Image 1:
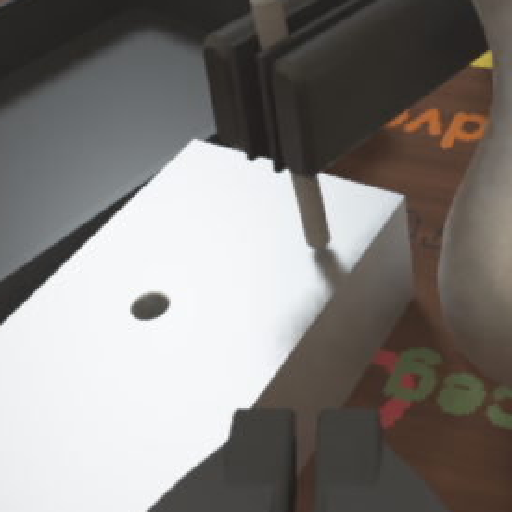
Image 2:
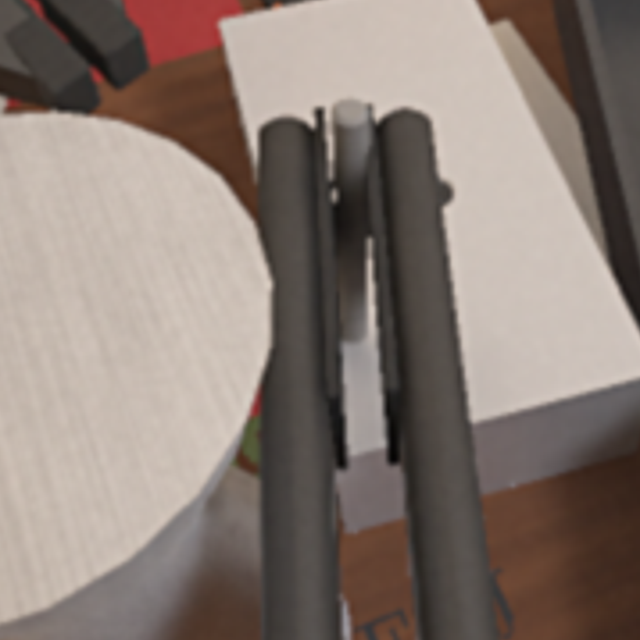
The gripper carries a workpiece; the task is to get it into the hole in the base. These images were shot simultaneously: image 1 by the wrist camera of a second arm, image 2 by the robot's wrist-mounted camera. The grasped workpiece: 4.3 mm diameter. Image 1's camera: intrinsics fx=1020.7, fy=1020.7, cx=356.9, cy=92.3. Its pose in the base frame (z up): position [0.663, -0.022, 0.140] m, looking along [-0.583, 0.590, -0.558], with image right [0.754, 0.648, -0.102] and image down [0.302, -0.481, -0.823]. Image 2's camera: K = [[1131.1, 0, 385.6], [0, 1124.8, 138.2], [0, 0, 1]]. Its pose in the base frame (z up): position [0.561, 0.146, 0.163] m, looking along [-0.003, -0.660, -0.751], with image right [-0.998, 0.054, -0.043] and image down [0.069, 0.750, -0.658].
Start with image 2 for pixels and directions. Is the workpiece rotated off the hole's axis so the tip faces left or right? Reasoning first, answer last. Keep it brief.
Tip at (353, 333)
30 mm back along its center line: (351, 200)
If it were straight, that would be at (337, 202)
The difference has a component of 14.3 px right
At about 8.26 px/mm, that's 14.3 / 8.26 = 1.7 mm
Its top leans asin(1.7 / 30) = 3° that way, so its tip points left
Final answer: Left
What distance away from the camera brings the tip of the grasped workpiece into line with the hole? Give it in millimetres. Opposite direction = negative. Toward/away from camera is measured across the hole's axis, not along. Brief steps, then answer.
Image 2: tip at (353, 333), hole at (435, 192)
Image 1: tip at (319, 242), hole at (150, 305)
Let g be the gap along the axis, d the offset away from image 2's camera, and s the offset to the right in image 2
s ≈ -13.5 mm
In image 2 it looks -19.8 mm out along the axis: 0.62 g + 0.78 d + 0.05 s = -19.8
In image 1 it looks 0.8 mm out along the axis: 0.73 g - 0.31 d + 0.6 s = 0.8
Solving: g = 1.3 mm, d = -25.6 mm
Final answer: 25.6
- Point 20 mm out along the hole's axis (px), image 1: (121, 210)
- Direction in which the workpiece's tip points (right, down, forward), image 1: [0.15, 0.84, 0.53]
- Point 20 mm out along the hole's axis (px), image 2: (434, 105)
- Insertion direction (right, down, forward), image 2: [0.04, 0.66, 0.75]
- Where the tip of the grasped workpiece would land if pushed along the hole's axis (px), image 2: (353, 337)
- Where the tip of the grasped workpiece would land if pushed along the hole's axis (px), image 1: (320, 248)
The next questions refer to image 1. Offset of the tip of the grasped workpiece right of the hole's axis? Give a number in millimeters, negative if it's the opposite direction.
28.7
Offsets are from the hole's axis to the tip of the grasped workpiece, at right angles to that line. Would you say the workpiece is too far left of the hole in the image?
No
